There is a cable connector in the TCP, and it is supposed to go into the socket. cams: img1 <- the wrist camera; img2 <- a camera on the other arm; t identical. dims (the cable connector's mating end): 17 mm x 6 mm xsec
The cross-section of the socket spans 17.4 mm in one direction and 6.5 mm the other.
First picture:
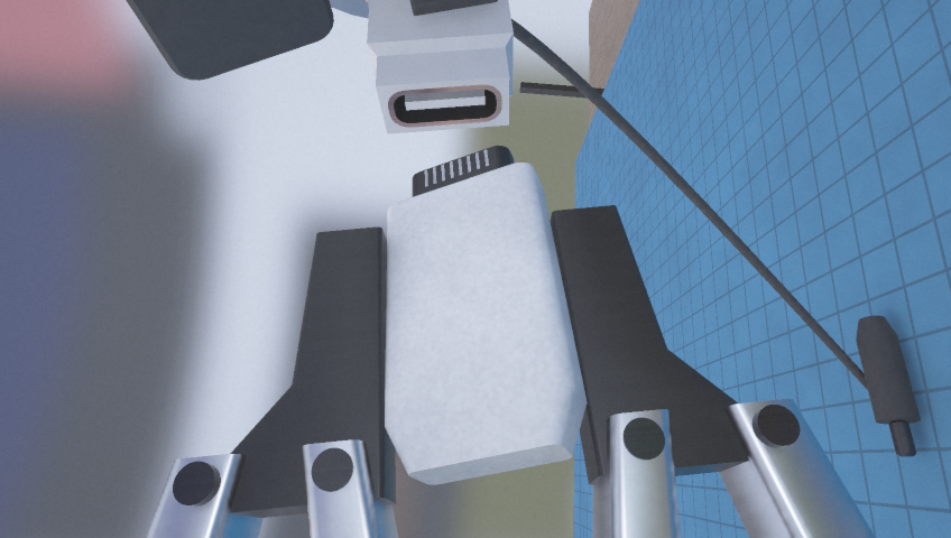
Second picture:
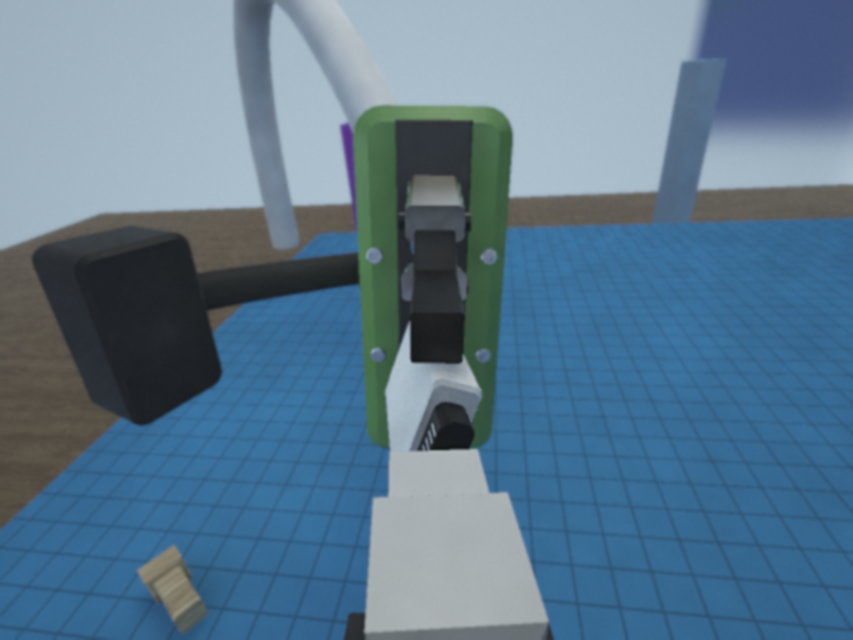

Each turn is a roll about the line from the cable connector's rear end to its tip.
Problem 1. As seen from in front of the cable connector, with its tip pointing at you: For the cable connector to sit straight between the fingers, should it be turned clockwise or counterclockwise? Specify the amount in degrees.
19 degrees counterclockwise
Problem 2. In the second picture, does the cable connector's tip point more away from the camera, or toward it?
Toward
